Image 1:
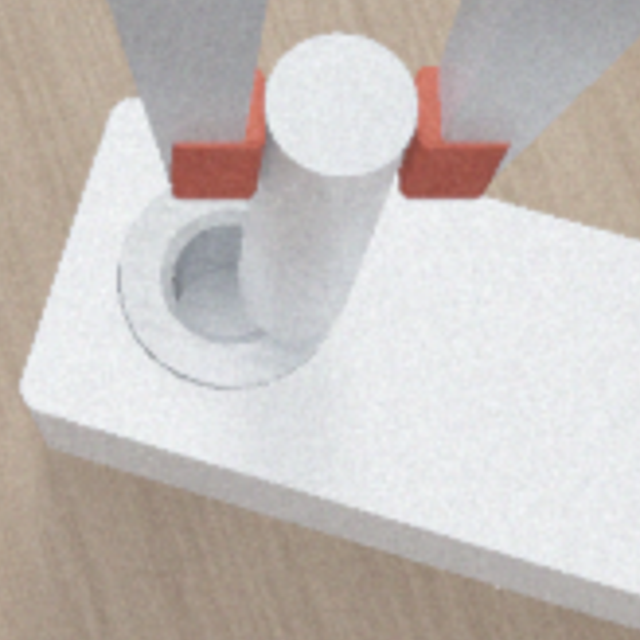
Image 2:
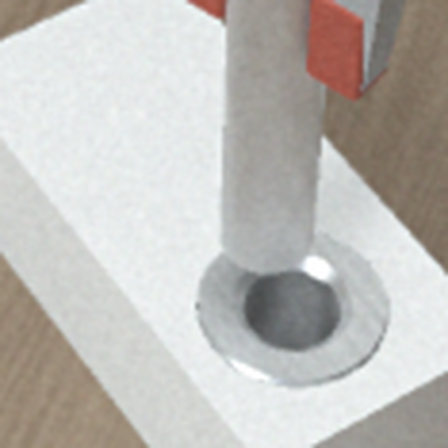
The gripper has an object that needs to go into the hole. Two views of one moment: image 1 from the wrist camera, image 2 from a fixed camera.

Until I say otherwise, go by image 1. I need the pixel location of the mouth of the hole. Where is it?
(229, 276)

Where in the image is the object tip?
(293, 283)

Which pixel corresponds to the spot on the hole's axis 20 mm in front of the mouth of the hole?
(232, 233)

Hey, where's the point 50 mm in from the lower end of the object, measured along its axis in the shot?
(330, 143)

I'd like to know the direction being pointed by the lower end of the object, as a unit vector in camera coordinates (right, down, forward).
[0.00, 0.33, 0.94]

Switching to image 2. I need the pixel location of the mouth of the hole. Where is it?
(293, 302)

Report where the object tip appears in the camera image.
(266, 235)

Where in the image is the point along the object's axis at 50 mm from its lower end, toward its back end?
(279, 5)

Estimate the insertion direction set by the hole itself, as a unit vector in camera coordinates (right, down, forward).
[-0.01, 0.62, 0.78]

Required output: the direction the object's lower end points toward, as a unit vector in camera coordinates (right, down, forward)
[0.03, 0.62, 0.78]

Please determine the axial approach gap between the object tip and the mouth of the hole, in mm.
7 mm

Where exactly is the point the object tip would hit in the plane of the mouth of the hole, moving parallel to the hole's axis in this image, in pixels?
(263, 264)

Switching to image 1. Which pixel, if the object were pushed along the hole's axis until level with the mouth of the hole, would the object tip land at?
(290, 296)

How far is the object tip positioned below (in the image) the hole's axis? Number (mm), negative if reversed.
+3

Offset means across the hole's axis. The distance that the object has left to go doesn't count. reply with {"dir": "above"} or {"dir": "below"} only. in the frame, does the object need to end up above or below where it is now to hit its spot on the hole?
{"dir": "above"}

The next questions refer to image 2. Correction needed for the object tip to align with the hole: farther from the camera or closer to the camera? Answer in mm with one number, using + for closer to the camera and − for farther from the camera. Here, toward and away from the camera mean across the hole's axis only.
+6

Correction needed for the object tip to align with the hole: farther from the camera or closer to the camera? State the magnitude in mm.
closer, 6 mm
